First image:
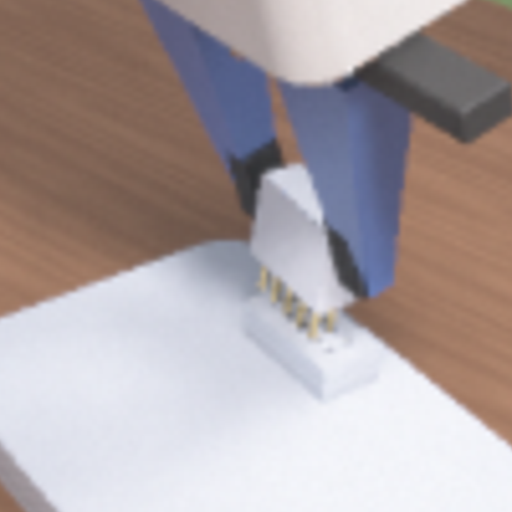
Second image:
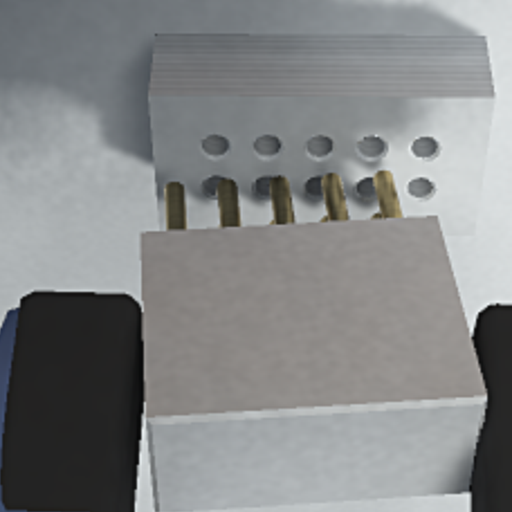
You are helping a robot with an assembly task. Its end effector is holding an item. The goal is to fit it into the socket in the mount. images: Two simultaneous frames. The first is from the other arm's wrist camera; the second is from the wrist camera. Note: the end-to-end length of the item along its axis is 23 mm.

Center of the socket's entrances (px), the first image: (311, 323)
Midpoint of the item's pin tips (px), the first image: (295, 308)
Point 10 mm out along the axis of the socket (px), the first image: (313, 274)
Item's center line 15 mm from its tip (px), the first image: (308, 238)
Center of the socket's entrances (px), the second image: (319, 168)
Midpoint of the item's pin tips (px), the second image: (279, 205)
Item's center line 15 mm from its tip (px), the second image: (301, 358)
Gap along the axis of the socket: 2.0 mm
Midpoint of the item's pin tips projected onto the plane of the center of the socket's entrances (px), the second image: (279, 186)
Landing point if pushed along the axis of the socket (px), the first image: (294, 318)
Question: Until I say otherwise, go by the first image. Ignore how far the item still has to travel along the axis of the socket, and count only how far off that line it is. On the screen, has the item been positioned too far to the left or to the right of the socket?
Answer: It has been positioned too far to the left.
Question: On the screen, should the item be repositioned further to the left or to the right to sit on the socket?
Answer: It should be repositioned further to the right.
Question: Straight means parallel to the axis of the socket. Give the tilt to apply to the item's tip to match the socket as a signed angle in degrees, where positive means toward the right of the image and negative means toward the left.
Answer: +6°
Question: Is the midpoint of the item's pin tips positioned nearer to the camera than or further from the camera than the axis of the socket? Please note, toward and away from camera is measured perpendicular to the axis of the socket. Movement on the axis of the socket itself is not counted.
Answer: Further
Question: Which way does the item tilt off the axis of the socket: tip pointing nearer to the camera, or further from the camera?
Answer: Further
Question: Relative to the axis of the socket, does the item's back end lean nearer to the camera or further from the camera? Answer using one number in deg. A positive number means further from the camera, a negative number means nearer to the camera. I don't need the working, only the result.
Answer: -2
